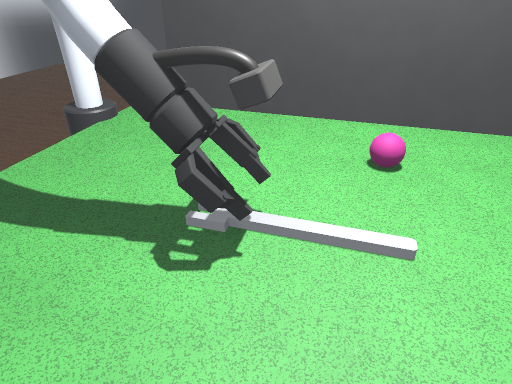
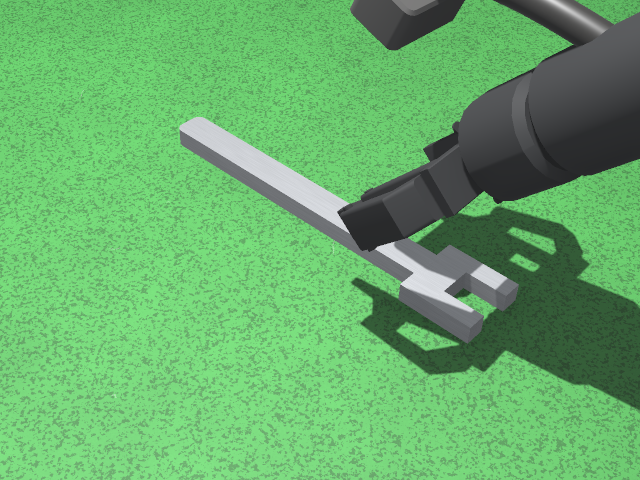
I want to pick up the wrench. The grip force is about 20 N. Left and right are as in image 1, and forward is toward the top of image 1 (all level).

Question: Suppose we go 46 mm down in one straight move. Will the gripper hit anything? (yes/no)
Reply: yes
